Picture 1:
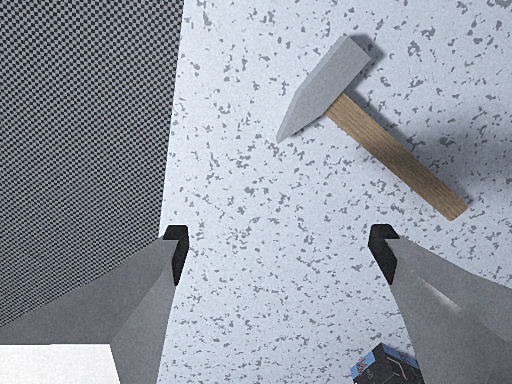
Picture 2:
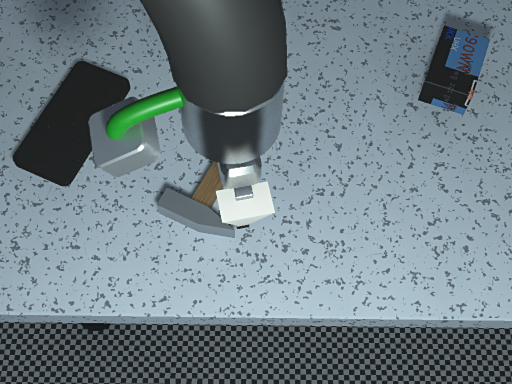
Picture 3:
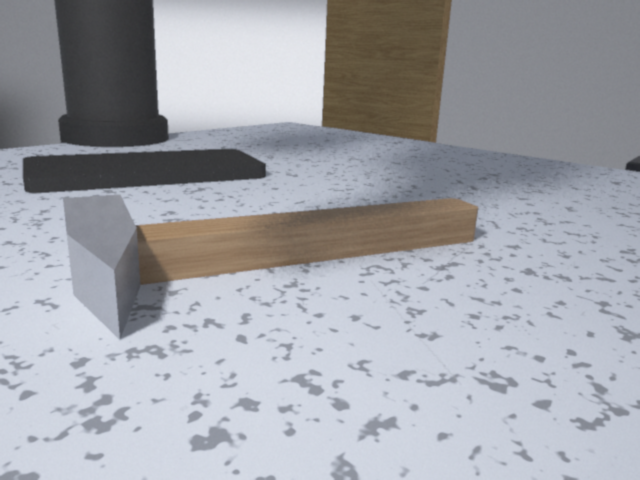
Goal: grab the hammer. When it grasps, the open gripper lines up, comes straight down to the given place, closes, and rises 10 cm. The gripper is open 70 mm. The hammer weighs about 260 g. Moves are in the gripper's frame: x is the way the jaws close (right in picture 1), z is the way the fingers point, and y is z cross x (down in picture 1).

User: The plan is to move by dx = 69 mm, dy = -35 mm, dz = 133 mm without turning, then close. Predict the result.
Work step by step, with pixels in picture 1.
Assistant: Open fingertips: (314, 91) and (412, 91)
Their height above the table: 12 mm
Way in: a finger hits the hammer at (315, 99).
Answer: A finger hits the hammer on the way in.

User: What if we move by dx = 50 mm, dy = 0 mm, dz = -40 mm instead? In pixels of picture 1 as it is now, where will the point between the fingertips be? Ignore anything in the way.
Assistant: (469, 313)

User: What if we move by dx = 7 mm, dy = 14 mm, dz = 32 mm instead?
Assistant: (287, 222)
